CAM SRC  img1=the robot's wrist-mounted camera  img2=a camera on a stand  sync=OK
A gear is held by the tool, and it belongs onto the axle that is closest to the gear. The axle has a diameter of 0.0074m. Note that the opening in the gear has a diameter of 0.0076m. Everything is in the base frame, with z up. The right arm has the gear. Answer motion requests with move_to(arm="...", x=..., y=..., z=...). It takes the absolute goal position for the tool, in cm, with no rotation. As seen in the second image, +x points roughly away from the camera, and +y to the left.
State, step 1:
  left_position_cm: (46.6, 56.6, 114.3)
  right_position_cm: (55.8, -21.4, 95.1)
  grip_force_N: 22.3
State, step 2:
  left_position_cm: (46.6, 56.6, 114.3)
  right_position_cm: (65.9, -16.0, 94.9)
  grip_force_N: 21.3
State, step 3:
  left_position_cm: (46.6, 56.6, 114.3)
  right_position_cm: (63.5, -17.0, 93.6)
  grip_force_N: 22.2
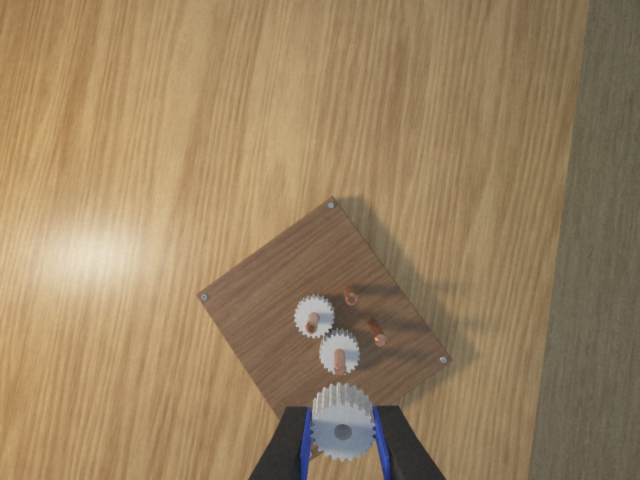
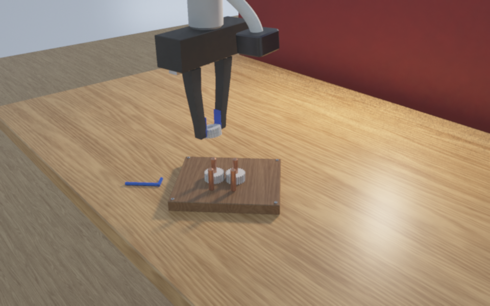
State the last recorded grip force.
22.2 N
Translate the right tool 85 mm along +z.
move_to(arm="right", x=63.5, y=-17.0, z=102.1)
